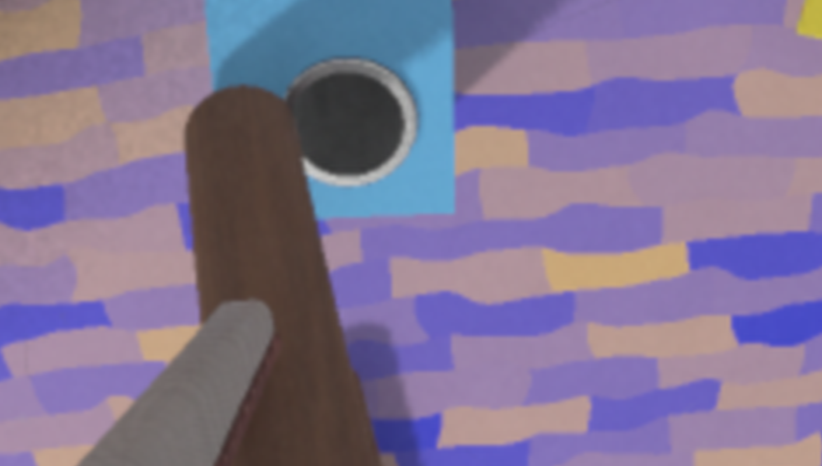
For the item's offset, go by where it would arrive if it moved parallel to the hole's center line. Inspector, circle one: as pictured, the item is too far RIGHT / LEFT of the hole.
Left

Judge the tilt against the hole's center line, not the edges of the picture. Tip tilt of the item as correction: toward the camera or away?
As correction, the tip should be tilted 3.5° away from the camera.

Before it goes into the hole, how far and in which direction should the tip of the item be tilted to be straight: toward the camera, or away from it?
3.5° away from the camera

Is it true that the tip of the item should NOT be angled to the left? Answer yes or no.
yes

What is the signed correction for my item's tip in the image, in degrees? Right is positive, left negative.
11.2°
